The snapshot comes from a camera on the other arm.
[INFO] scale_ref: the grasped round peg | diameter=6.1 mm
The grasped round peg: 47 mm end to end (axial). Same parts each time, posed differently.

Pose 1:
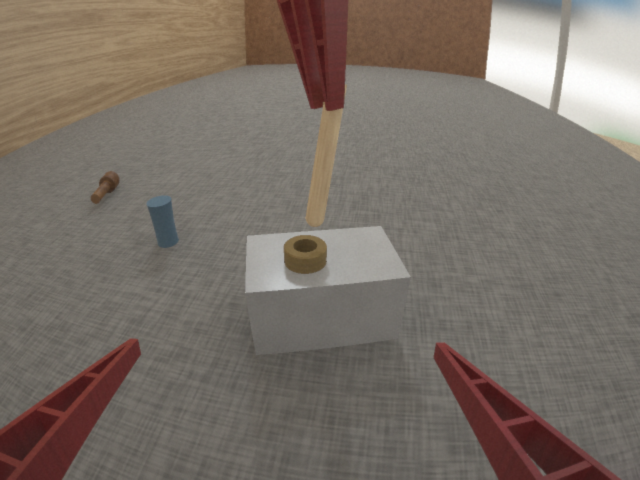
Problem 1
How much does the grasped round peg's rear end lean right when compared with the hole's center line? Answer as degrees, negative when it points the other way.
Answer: +9

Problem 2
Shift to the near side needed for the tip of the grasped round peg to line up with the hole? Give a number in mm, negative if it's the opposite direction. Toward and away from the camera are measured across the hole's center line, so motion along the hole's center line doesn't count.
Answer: +2
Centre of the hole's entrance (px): (305, 245)
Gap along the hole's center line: 6 mm

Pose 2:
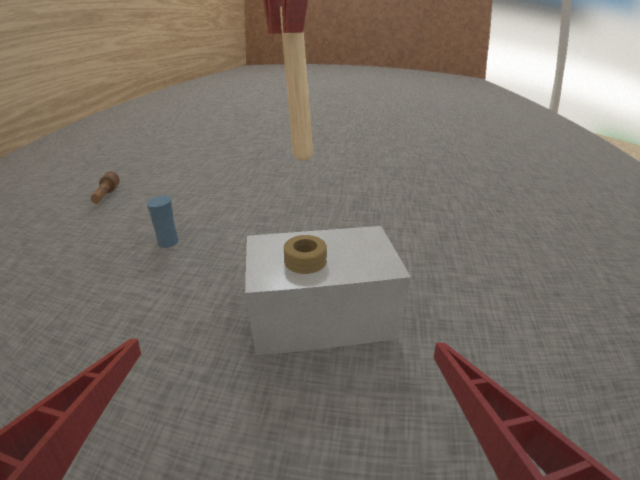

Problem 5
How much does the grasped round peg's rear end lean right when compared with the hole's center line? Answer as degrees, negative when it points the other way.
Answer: -4

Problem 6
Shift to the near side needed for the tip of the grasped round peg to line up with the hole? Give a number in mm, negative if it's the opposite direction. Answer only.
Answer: +2
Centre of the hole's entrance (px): (305, 245)
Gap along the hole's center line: 29 mm

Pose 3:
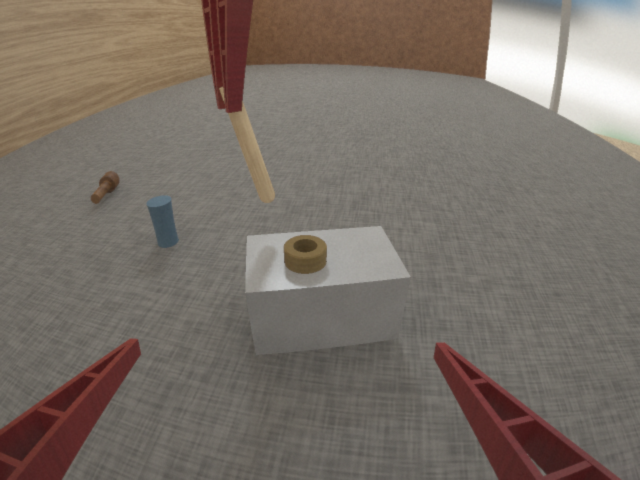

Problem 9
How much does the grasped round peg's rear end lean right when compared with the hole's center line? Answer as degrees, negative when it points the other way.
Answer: -15

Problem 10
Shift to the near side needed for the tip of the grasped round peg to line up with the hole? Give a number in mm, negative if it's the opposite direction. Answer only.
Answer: +23
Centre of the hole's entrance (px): (305, 245)
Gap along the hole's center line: 6 mm

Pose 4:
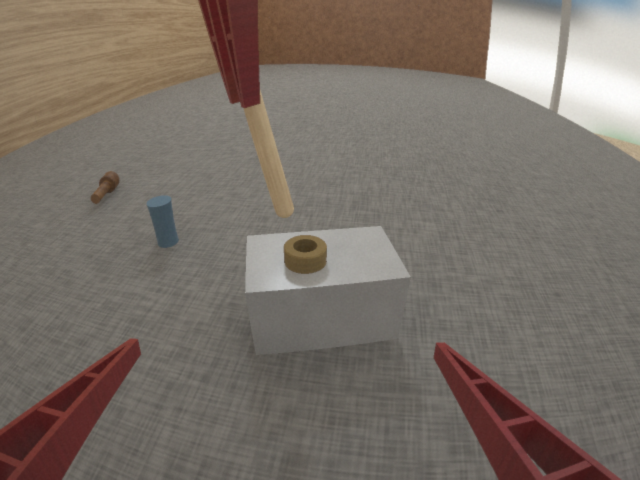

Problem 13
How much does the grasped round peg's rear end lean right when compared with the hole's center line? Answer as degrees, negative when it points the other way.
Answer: -13

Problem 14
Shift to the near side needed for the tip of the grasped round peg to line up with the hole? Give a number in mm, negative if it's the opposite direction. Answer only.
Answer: +1
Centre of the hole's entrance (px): (305, 245)
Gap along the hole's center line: 11 mm

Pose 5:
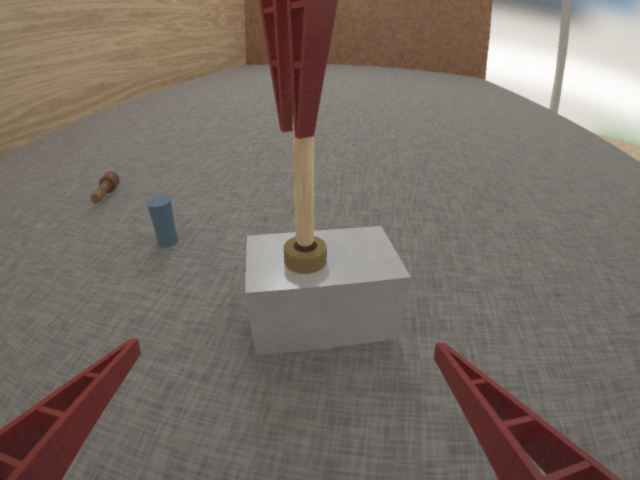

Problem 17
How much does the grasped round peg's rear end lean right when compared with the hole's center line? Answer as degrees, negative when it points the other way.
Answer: 0

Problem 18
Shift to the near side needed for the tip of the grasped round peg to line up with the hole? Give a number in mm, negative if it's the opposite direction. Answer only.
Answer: 0
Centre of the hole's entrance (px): (305, 245)
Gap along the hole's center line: 0 mm

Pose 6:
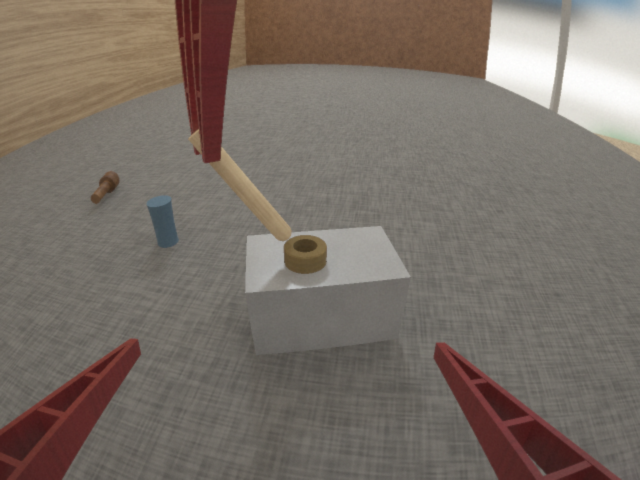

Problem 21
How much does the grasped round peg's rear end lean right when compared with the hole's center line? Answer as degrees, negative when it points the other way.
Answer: -34

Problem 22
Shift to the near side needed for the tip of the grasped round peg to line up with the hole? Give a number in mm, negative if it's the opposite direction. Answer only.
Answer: +3
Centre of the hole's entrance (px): (305, 245)
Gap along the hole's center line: 1 mm

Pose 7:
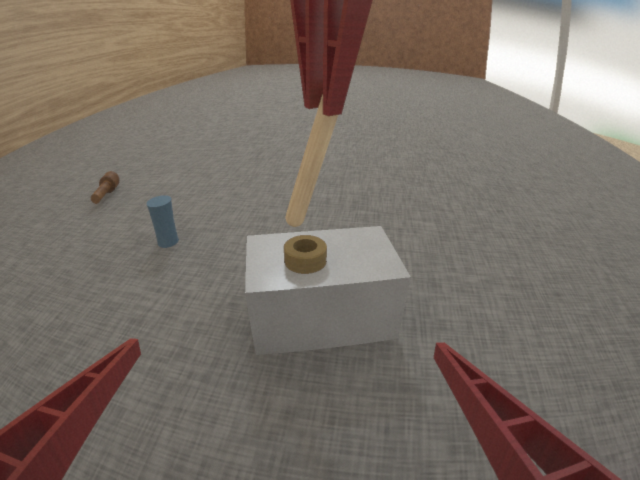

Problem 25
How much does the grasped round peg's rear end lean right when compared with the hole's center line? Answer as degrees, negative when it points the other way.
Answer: +17

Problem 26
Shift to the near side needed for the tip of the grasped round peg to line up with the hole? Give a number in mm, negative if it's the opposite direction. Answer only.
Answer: +1
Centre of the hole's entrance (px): (305, 245)
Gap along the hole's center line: 8 mm

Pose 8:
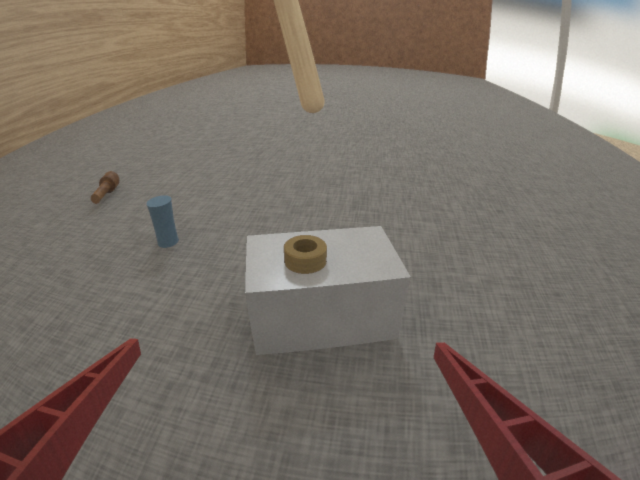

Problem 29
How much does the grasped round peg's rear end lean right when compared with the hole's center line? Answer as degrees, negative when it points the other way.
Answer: -14

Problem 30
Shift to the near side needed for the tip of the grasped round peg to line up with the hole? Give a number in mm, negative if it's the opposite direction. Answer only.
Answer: -9
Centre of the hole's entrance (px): (305, 245)
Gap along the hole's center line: 46 mm
